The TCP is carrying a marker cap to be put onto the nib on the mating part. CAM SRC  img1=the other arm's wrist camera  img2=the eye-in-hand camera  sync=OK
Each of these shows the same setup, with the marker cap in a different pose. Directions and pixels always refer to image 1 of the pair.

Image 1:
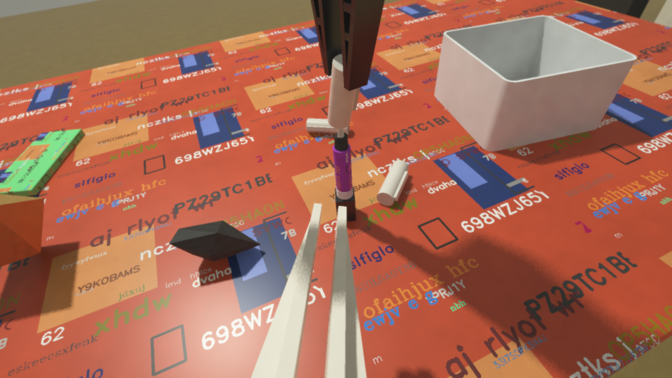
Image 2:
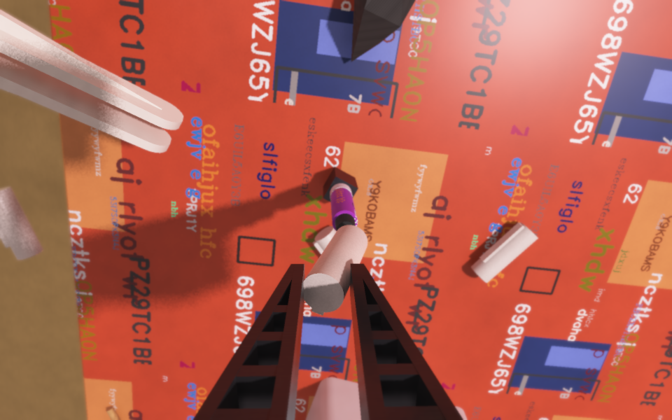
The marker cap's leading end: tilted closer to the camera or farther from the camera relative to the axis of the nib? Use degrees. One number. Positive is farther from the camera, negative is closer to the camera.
14

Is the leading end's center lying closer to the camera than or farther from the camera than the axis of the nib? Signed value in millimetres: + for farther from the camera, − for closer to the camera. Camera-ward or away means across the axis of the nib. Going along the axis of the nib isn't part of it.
1

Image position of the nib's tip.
[340, 128]

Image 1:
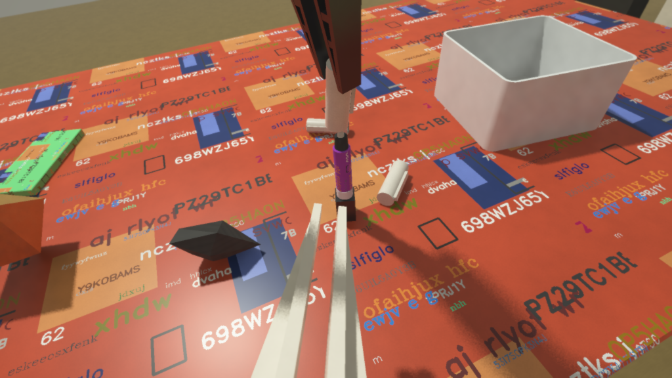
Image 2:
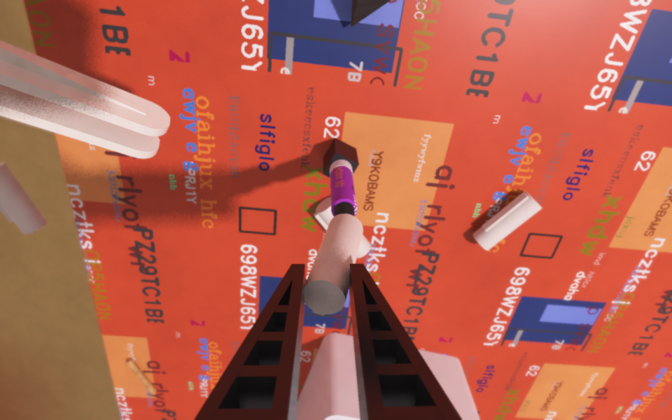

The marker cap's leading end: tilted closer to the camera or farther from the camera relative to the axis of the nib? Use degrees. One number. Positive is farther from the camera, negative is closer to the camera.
11

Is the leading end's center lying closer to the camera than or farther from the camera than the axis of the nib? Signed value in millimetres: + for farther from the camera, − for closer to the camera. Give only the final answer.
-1

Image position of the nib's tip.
[340, 128]
